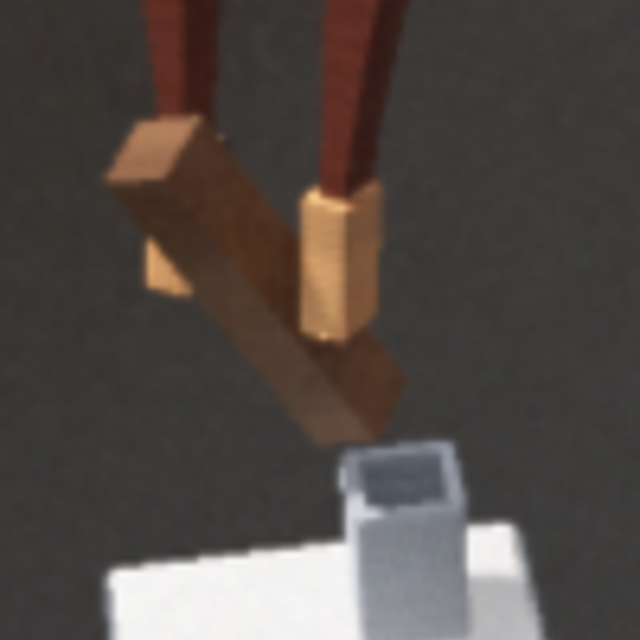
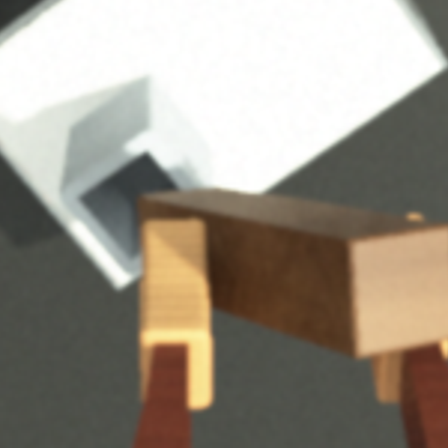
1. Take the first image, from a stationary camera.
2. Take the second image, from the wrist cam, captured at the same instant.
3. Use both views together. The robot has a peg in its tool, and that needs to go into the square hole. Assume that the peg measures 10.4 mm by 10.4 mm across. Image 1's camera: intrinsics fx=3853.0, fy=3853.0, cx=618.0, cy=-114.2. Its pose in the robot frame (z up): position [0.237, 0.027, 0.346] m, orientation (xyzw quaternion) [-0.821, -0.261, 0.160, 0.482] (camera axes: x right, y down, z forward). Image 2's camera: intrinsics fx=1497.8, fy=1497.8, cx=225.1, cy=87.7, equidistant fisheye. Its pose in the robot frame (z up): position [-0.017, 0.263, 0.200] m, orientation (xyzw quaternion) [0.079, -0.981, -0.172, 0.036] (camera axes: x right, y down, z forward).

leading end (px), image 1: (363, 413)
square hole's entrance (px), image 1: (403, 480)
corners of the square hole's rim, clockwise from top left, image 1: (356, 459), (439, 450), (450, 500), (366, 510)
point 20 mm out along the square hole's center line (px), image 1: (397, 356)
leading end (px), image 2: (180, 234)
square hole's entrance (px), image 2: (138, 205)
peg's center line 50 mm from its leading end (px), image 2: (395, 288)
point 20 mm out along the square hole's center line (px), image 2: (137, 280)
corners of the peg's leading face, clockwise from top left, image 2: (135, 195), (217, 185), (224, 271), (143, 283)
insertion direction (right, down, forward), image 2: [-0.04, -0.34, 0.94]
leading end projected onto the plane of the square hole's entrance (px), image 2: (179, 199)
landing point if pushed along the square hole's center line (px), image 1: (366, 473)

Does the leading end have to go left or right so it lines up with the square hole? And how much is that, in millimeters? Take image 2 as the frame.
left, 5.1 mm

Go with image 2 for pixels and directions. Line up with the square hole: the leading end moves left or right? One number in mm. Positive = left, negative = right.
5.1

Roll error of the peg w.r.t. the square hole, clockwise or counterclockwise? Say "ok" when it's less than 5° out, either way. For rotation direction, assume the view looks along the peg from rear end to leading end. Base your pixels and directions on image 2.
clockwise

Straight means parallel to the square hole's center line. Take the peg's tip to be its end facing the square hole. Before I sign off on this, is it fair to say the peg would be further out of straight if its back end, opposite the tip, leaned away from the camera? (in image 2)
No

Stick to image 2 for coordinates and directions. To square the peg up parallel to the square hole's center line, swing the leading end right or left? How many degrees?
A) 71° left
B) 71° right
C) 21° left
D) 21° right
D

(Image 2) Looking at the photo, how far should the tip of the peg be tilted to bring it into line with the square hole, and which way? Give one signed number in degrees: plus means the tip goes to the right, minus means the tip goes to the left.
21°

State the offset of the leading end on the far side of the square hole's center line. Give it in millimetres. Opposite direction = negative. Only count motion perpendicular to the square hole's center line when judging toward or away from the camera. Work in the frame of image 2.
-0.8

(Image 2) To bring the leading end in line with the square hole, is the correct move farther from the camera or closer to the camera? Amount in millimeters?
farther, 0.8 mm
